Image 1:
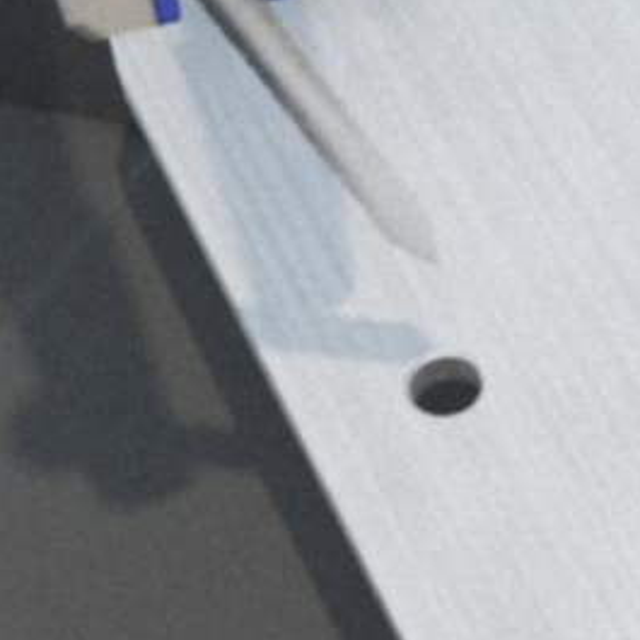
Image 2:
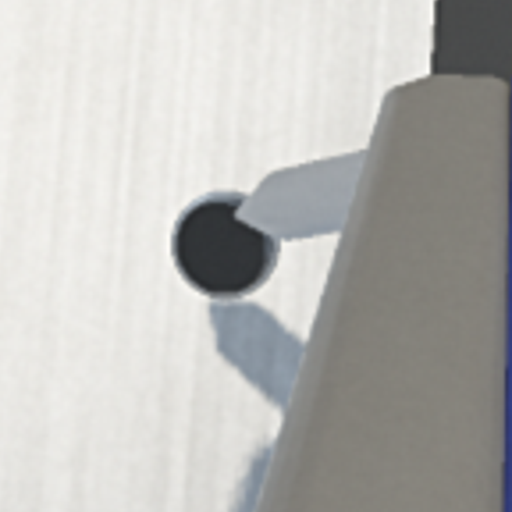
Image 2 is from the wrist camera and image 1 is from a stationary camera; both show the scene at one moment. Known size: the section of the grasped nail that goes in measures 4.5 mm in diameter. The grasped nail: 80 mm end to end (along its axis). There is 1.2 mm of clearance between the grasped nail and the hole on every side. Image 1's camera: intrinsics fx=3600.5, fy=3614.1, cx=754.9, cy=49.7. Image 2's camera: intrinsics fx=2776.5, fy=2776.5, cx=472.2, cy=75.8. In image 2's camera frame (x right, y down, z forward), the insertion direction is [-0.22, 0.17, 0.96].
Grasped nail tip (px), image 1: (437,263)
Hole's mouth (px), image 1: (445,383)
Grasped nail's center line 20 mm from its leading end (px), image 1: (346,145)
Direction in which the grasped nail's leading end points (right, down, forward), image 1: [0.31, 0.53, 0.79]
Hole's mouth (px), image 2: (225,244)
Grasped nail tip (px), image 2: (240,214)
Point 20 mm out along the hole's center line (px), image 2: (269,210)
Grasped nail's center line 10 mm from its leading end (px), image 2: (310,199)
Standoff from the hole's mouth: 16.6 mm
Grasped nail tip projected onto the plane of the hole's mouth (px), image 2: (206,242)
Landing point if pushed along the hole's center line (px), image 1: (459,377)
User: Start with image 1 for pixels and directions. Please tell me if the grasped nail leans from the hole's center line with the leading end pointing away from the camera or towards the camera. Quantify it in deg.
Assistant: 4.3° away
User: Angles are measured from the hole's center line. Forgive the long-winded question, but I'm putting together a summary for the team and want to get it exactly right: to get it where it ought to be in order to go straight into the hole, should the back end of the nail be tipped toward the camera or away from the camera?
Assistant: Away
